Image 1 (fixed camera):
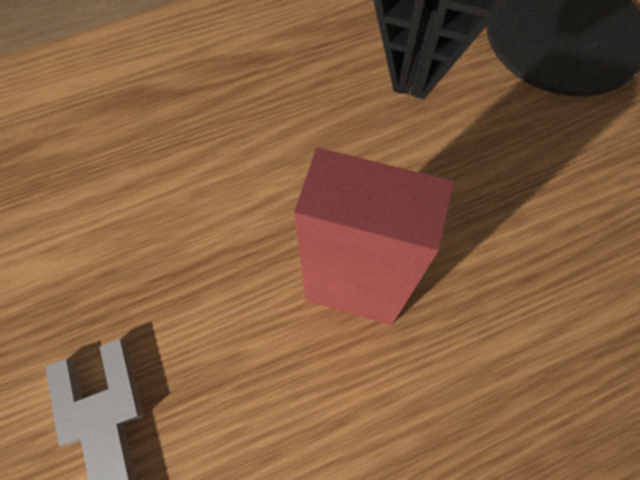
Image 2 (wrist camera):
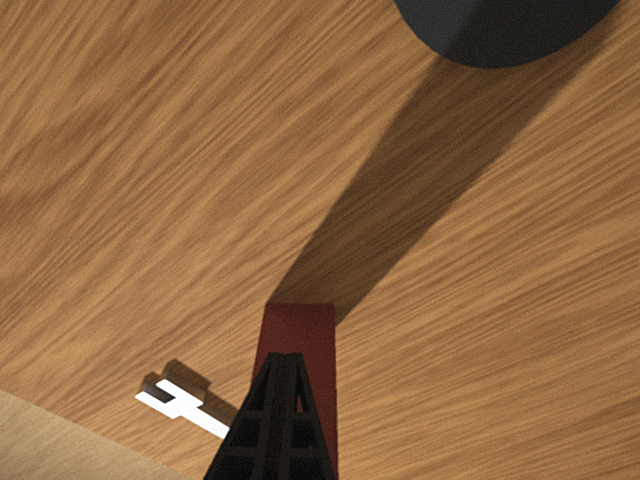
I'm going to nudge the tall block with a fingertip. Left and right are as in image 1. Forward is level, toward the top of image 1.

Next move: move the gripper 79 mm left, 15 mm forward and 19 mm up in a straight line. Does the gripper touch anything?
No
